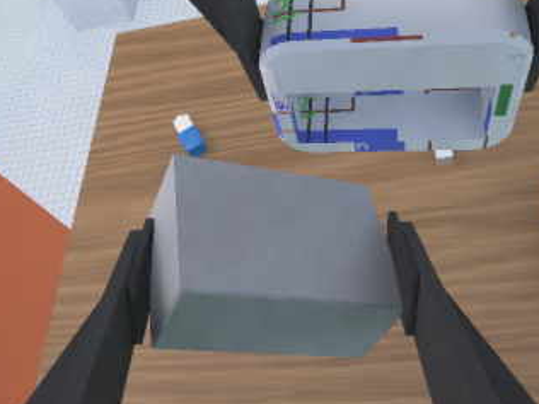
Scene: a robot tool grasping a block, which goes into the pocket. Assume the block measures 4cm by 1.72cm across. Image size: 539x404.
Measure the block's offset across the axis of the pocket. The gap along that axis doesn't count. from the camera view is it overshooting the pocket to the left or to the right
to the left

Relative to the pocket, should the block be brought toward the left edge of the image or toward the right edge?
It should be brought toward the right edge.

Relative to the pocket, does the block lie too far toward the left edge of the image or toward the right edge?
It lies too far toward the left edge.

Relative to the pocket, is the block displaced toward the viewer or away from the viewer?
Toward the viewer

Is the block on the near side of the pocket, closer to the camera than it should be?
Yes

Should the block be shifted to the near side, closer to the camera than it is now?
No

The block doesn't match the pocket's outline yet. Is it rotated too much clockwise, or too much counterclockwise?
It's rotated too much clockwise.

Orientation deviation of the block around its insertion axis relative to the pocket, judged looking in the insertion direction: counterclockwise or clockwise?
clockwise

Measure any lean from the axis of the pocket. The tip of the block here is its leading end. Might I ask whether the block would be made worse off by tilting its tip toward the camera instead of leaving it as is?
No

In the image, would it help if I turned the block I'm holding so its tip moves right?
Yes

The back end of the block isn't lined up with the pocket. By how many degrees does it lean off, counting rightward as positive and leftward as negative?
+14°

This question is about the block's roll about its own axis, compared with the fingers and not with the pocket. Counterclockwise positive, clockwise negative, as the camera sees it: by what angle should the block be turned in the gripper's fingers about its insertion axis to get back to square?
22°

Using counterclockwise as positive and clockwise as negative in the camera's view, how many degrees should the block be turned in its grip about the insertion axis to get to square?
+22°

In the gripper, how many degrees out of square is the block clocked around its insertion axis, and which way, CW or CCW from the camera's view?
22° CW
